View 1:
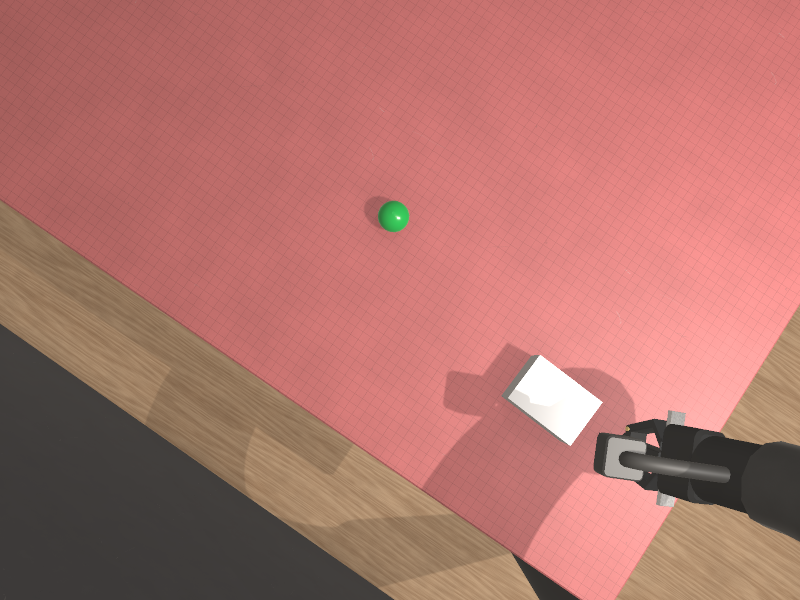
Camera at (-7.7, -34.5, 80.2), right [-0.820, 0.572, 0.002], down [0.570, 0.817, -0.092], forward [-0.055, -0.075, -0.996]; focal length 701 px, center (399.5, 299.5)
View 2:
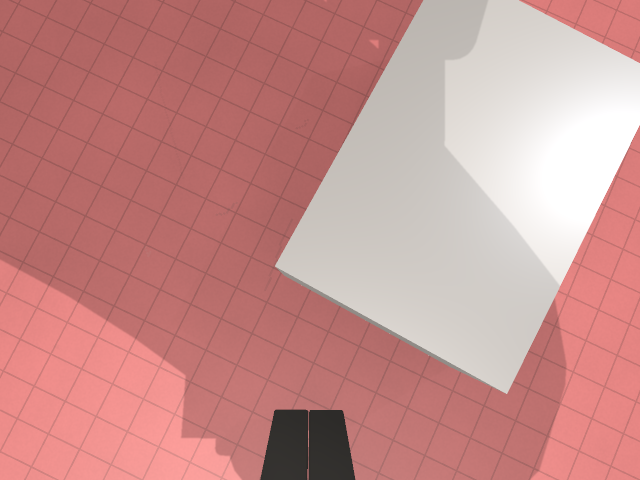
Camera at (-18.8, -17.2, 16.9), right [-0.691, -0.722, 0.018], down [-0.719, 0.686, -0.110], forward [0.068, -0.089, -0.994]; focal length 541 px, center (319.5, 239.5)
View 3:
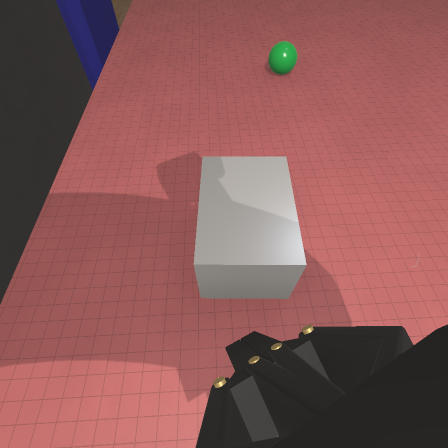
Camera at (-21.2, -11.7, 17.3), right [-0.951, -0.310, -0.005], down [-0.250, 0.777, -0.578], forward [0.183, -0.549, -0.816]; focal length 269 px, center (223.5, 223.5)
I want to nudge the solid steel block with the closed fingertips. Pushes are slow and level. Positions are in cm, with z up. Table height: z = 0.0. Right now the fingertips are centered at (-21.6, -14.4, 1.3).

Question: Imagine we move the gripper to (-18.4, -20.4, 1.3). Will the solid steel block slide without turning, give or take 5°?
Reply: No

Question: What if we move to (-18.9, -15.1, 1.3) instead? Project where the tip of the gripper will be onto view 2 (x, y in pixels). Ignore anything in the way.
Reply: (259, 355)

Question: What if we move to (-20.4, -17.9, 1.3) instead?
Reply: (364, 323)
